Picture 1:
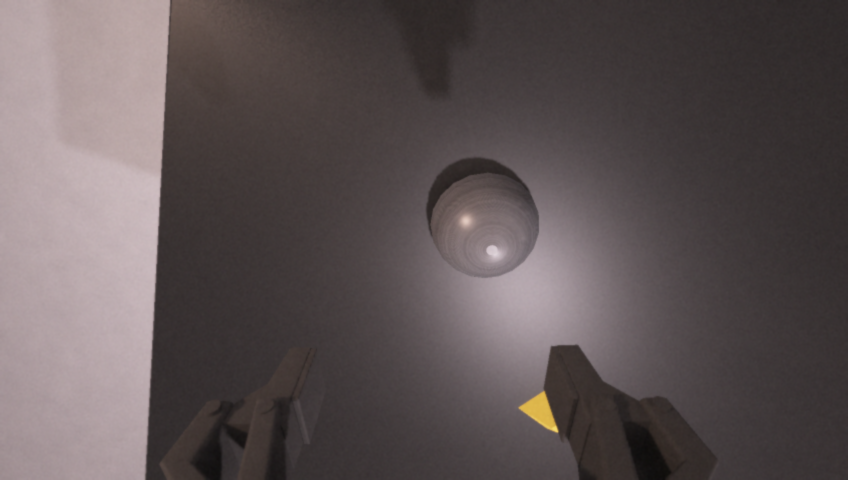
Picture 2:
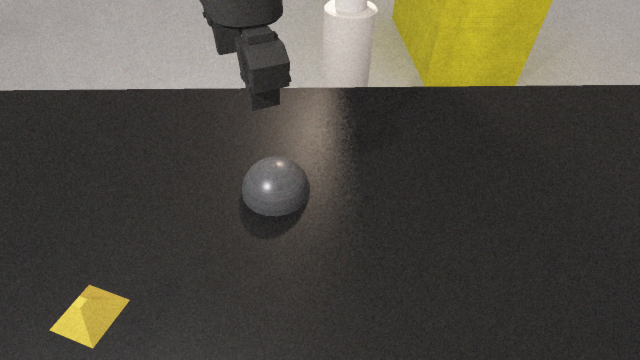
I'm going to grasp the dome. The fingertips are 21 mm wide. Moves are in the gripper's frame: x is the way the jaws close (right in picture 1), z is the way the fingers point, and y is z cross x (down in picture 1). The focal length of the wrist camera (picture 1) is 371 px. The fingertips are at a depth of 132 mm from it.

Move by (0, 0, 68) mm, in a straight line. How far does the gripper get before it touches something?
All the way

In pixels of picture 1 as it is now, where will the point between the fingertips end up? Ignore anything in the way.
(431, 268)
